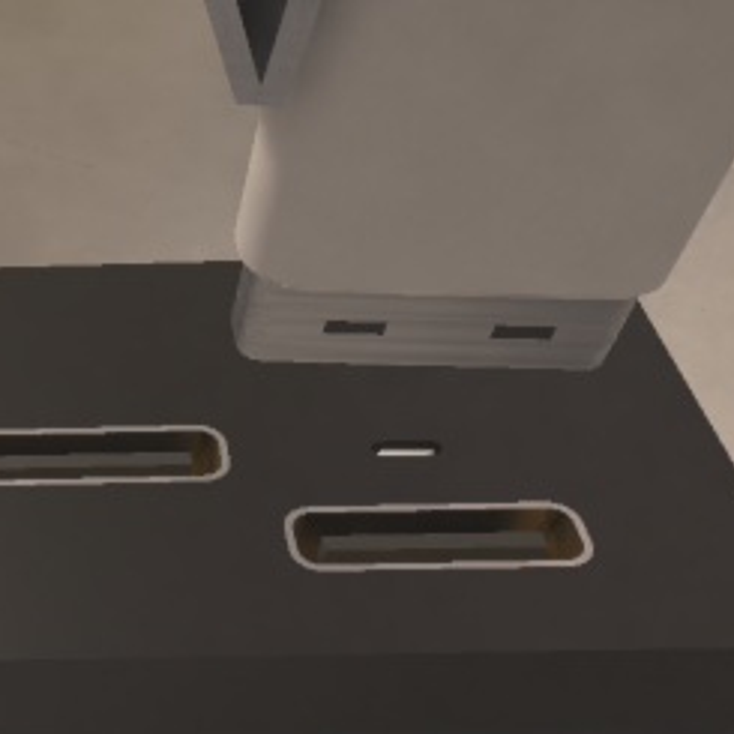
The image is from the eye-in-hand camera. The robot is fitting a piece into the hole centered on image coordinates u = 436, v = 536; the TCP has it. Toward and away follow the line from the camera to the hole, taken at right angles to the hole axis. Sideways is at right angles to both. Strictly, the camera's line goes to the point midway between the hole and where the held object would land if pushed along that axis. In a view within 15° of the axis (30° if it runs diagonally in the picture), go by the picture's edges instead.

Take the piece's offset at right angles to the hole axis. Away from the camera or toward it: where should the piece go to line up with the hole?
Away from it
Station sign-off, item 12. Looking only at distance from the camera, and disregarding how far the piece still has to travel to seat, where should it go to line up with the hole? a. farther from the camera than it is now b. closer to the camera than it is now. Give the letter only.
a
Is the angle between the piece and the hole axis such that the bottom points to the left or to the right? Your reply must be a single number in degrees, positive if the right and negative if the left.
-3
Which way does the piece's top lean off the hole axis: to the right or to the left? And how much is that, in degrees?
right, 3°
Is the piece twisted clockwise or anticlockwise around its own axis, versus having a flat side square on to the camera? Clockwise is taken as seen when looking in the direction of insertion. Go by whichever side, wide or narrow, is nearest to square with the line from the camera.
anticlockwise
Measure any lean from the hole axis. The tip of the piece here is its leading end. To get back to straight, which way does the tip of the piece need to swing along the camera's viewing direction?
Away from the camera
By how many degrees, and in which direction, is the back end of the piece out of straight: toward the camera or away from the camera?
2°, away from the camera
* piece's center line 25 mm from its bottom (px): (535, 23)
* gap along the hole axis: 32.5 mm
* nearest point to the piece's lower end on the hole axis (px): (540, 277)
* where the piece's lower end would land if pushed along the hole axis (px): (332, 595)
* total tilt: 3°
